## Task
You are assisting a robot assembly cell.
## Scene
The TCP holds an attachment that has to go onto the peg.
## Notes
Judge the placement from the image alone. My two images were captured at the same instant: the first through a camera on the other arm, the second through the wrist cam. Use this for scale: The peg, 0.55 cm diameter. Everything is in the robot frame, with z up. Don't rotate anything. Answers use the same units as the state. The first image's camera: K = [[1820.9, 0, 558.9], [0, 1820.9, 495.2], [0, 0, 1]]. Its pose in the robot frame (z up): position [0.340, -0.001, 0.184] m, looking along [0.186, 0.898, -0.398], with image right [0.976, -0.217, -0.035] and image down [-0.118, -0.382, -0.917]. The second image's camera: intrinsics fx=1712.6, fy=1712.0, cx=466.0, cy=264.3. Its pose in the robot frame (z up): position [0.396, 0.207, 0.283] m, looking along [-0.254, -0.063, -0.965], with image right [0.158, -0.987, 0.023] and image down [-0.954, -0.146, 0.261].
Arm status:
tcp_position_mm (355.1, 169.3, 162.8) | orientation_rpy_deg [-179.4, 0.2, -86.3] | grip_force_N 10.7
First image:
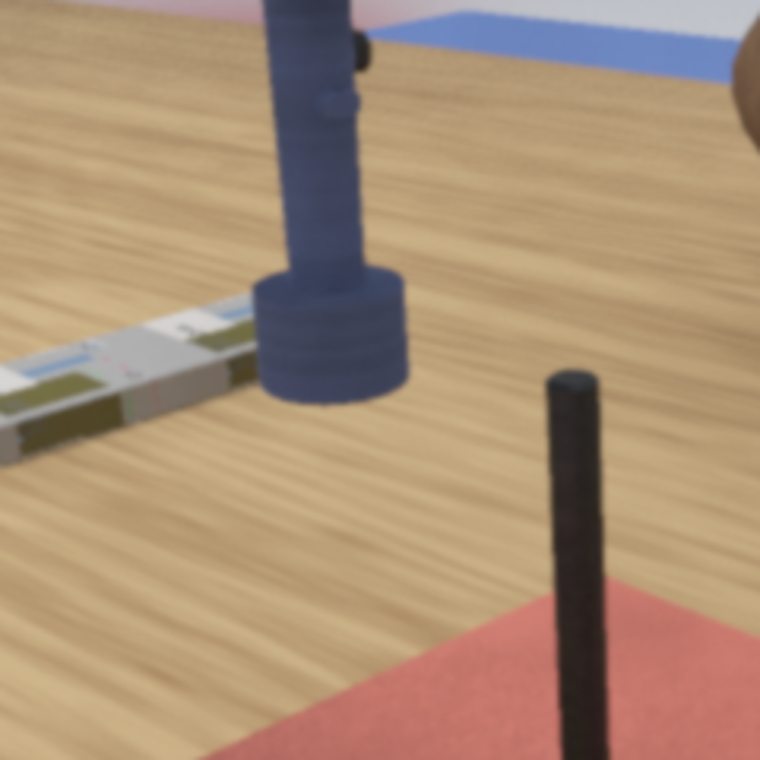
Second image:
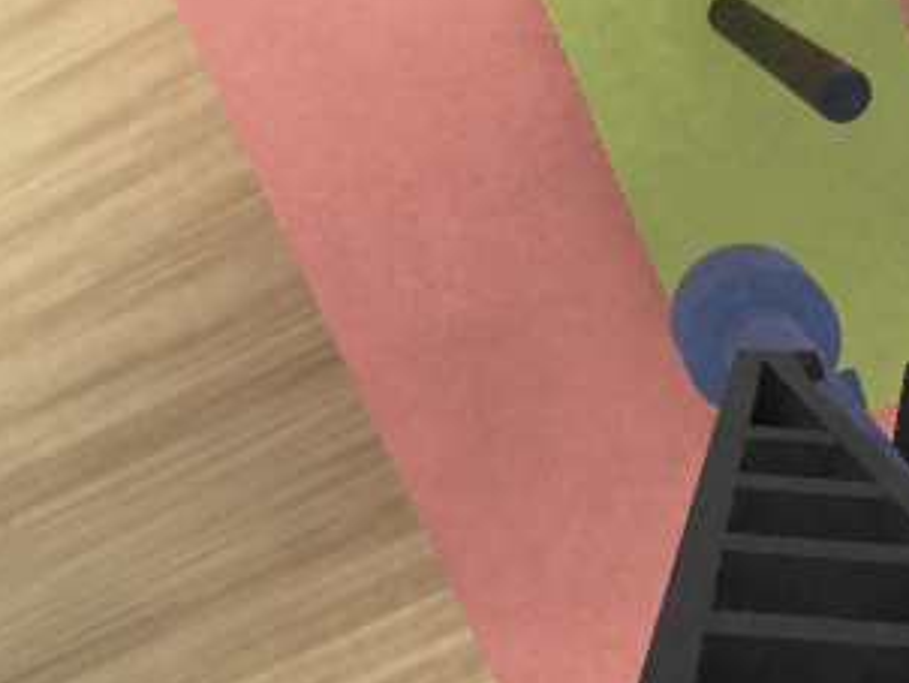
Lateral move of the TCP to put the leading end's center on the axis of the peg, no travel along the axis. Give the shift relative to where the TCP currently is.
(22.7, -5.2, 0.0)
